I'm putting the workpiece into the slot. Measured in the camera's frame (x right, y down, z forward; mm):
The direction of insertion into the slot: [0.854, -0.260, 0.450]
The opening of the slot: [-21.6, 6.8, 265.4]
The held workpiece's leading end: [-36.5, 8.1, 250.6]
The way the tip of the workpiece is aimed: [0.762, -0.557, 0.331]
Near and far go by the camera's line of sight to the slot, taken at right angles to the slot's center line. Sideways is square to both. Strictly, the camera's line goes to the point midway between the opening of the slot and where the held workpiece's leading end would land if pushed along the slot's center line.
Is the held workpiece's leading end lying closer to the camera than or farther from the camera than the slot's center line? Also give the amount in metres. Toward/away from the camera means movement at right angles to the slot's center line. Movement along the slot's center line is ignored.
closer, 0.0066 m
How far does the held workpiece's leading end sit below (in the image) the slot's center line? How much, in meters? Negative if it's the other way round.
-0.0031
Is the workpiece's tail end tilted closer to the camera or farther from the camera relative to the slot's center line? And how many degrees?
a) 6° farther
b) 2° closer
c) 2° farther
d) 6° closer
a
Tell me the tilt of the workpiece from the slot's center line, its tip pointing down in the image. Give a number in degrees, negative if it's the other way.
-18
